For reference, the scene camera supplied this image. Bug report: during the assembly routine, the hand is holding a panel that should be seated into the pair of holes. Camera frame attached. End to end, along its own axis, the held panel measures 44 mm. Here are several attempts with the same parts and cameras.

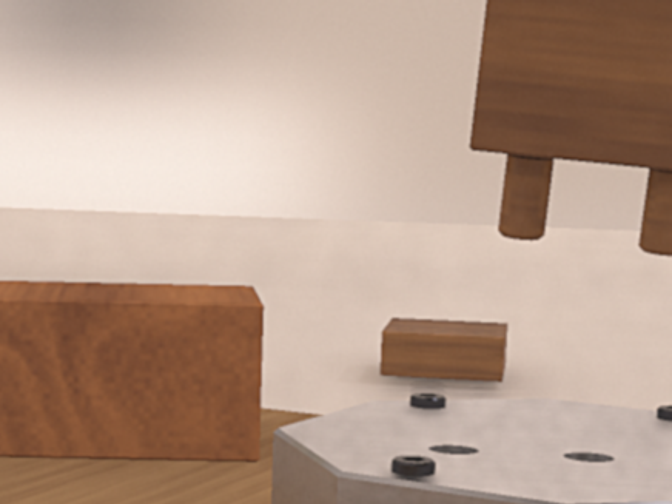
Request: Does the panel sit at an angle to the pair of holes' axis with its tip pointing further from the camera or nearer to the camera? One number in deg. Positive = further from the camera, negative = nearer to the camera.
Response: 3.9
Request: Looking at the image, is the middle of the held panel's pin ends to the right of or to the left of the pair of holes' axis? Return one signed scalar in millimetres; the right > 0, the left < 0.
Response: 7.2
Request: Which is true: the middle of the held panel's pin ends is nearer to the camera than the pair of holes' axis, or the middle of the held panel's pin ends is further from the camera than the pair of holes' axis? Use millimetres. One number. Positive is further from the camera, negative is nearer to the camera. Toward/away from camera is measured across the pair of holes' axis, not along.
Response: -4.3
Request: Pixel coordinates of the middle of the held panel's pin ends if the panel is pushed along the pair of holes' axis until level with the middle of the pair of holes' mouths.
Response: [578, 463]

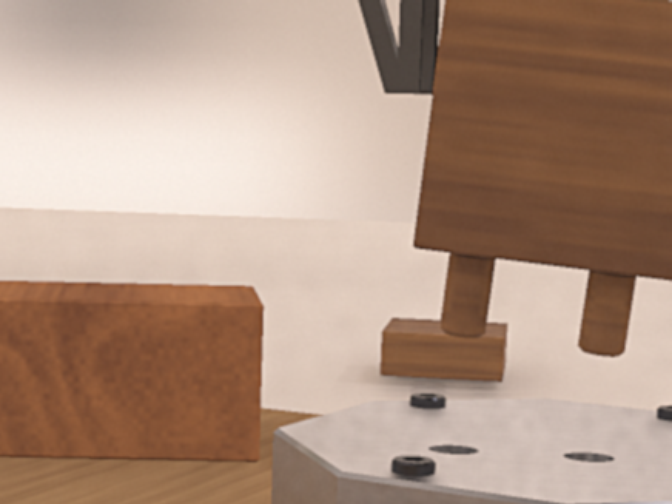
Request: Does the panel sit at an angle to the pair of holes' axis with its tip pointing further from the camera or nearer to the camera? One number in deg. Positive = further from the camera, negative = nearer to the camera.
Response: 1.7
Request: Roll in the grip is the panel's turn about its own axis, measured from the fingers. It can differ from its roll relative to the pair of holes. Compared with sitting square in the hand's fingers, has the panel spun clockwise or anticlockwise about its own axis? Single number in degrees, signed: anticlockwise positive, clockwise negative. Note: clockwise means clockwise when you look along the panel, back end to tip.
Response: -0.1
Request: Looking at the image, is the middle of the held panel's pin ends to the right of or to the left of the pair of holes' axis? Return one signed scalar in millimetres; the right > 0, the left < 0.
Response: 0.5
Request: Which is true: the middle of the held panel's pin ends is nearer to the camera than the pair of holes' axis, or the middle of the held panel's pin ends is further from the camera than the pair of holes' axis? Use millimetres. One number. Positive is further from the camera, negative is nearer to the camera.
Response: -5.4
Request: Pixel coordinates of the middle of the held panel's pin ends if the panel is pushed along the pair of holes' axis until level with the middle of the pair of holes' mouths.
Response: [524, 461]

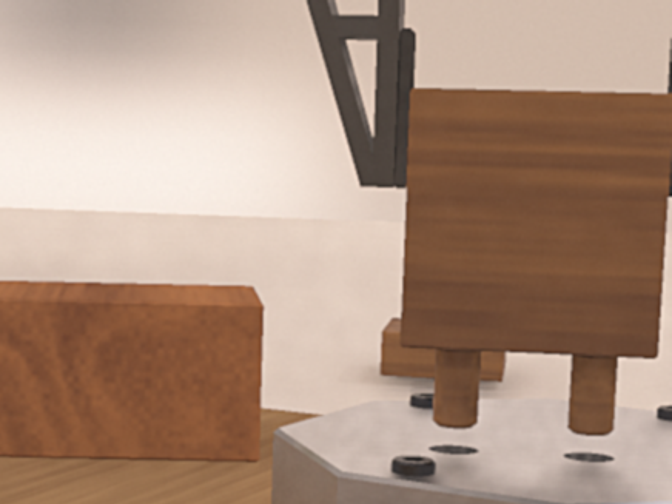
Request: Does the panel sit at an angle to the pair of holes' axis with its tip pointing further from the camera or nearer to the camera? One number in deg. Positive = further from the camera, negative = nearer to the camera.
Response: 0.0
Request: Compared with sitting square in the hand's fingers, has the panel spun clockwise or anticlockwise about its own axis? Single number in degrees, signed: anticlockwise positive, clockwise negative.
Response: 0.0
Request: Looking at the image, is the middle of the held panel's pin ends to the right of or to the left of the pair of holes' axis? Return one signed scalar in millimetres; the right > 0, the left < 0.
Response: 0.0
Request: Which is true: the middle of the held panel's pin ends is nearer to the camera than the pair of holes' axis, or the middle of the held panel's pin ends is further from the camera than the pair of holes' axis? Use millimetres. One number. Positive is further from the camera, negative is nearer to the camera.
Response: 0.0
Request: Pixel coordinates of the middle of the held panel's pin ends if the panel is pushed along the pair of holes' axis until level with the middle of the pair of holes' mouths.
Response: [520, 453]
